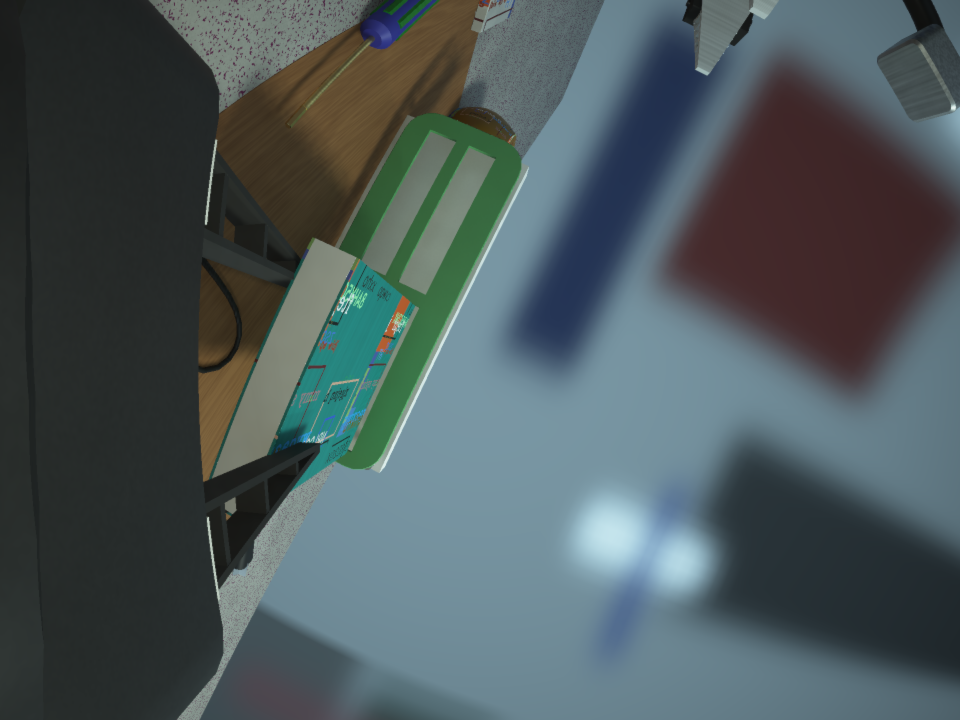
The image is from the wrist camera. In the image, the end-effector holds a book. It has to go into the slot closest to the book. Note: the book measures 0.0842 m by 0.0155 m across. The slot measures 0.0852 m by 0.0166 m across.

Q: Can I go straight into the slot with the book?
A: Yes. It's lined up and straight, so slide it straight in.
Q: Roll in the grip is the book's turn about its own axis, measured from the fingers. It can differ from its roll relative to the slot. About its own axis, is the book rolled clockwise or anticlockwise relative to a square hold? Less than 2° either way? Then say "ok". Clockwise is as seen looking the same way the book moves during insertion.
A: clockwise
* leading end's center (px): (366,374)
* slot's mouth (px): (370,374)
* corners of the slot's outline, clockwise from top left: (391,294), (419,307), (351,452), (324,438)
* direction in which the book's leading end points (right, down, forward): [-0.01, 0.01, 1.00]
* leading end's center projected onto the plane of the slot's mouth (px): (369,373)
